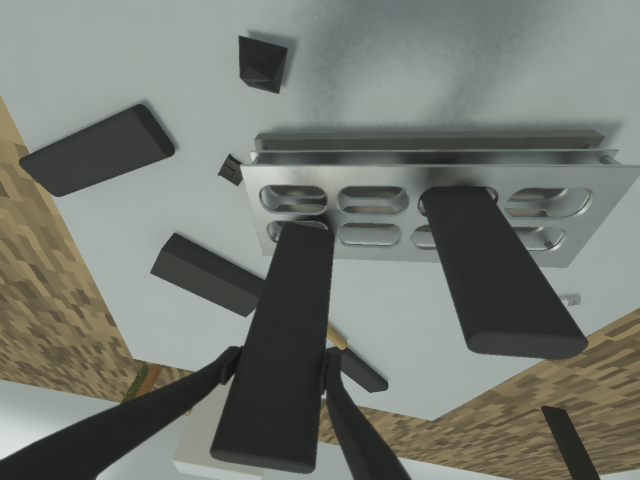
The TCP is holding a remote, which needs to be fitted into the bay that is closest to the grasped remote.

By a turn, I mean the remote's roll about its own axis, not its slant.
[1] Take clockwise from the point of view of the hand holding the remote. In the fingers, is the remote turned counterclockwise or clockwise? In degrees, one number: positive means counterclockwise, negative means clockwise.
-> -12
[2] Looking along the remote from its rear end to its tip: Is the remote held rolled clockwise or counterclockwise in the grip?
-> Clockwise
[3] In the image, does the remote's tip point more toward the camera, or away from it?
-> Away
